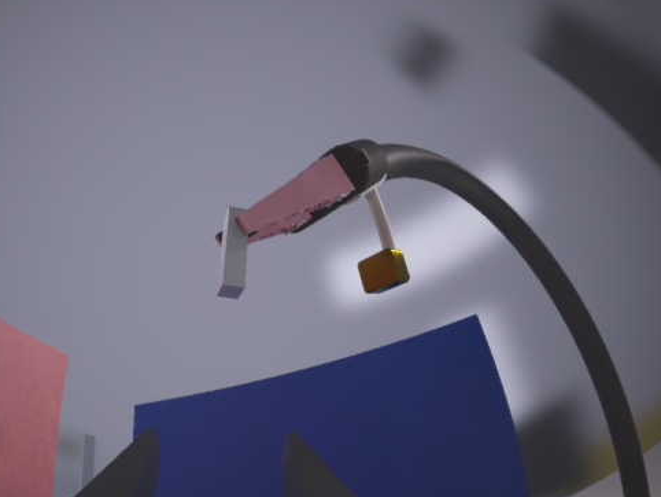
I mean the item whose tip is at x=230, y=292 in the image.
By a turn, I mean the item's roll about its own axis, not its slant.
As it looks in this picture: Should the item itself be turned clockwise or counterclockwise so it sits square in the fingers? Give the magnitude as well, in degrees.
19° clockwise
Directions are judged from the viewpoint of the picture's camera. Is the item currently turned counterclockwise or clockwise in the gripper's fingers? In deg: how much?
19° counterclockwise
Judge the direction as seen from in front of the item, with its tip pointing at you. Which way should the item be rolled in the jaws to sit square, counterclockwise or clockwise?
Clockwise
